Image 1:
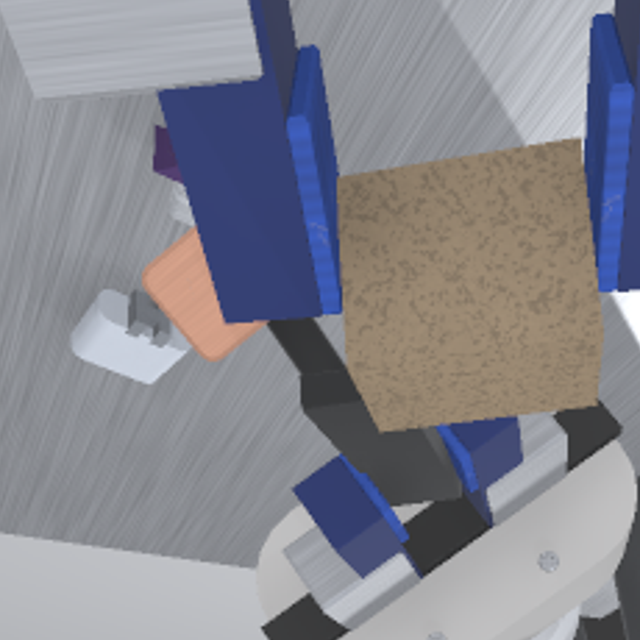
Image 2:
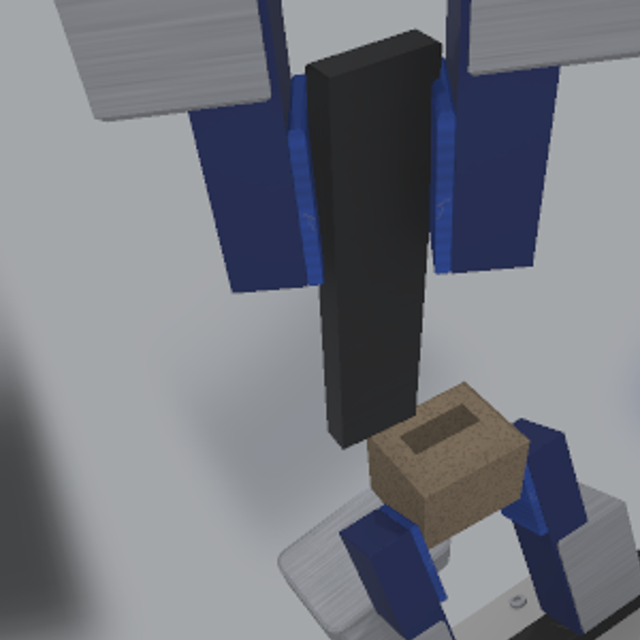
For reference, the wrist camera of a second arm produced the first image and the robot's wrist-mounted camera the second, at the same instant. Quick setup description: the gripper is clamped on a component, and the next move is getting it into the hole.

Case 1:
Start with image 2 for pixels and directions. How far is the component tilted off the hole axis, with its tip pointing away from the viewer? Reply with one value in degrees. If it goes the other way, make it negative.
-1

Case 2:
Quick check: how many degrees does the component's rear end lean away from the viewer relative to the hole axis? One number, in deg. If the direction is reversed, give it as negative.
1
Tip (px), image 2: (371, 424)
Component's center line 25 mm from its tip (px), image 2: (372, 316)
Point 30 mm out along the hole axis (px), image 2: (443, 318)
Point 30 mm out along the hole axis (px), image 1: (489, 430)
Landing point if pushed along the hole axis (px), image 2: (376, 488)

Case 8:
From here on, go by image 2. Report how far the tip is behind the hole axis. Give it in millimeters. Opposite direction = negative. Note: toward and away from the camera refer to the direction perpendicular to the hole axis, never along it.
-16.2
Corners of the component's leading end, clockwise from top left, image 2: (327, 432), (399, 399), (415, 416), (343, 451)

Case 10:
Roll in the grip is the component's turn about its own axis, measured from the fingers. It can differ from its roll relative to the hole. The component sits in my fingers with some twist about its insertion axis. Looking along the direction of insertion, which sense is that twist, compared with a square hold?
Counterclockwise
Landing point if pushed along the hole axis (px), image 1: (319, 328)

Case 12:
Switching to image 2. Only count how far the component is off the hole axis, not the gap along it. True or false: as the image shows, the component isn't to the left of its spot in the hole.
False

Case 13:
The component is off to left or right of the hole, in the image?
Left
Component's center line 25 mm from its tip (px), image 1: (385, 435)
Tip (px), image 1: (349, 384)
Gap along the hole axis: 19.3 mm
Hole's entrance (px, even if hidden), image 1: (473, 350)

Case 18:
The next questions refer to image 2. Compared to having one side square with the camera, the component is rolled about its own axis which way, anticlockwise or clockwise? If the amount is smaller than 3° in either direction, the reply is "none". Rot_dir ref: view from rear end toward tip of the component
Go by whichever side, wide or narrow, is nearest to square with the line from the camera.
Anticlockwise
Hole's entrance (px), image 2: (439, 428)

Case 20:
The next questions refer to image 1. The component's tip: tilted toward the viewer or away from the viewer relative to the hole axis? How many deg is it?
0°
